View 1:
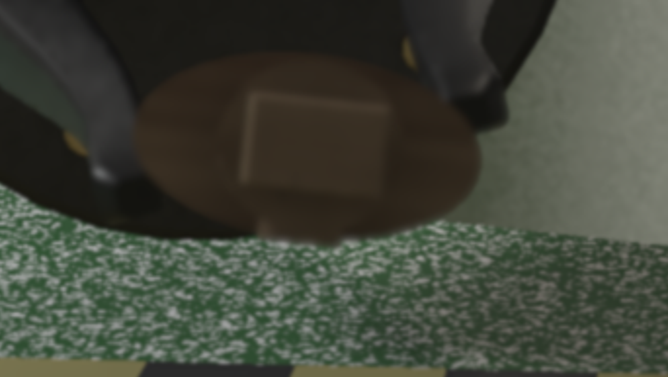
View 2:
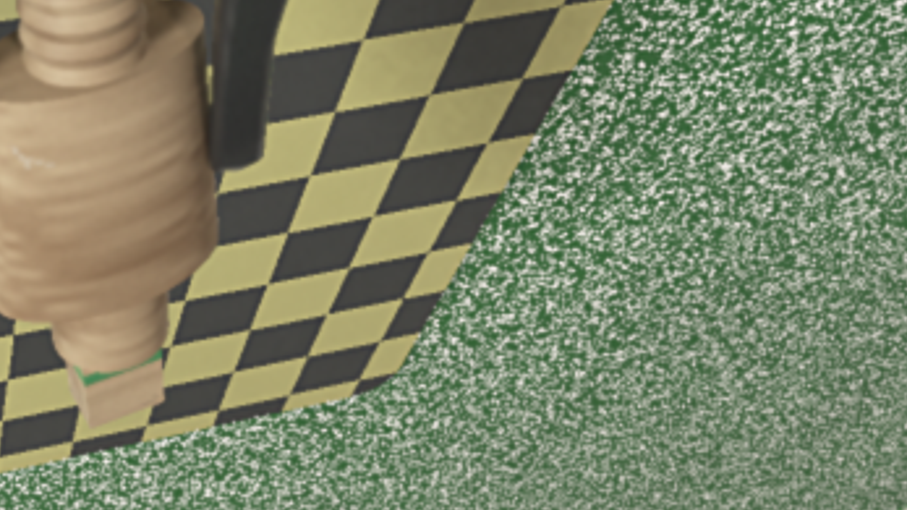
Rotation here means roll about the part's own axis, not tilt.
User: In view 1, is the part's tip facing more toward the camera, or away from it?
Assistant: toward
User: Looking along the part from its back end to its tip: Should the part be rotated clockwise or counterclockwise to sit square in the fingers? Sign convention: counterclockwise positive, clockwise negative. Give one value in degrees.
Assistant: -20
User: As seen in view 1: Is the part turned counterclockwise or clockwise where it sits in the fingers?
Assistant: clockwise
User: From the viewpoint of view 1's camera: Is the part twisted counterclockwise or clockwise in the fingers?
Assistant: clockwise
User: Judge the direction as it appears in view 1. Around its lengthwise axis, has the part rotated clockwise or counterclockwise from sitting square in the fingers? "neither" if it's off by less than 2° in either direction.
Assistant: clockwise
